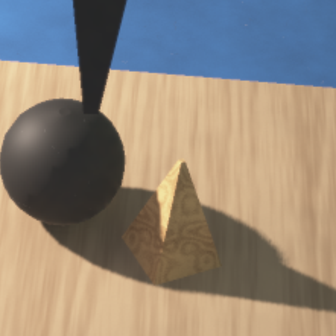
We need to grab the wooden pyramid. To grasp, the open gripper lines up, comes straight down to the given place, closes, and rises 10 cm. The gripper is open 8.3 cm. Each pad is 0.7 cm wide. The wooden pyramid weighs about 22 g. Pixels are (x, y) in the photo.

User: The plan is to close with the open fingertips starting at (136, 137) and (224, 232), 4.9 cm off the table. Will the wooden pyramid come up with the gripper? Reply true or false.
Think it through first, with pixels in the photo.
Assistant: Way in: clear.
The fingers overlap it by 1.4 cm from their tips.
Width at the pads: 1.1 cm
Once gripped, the pads press on it about 15° from head-on.
Weight: about 22 g
Center of mass: (174, 228), 0.1 cm horizontally from the middle of where it's gripped
The pads can hold that.
Answer: true
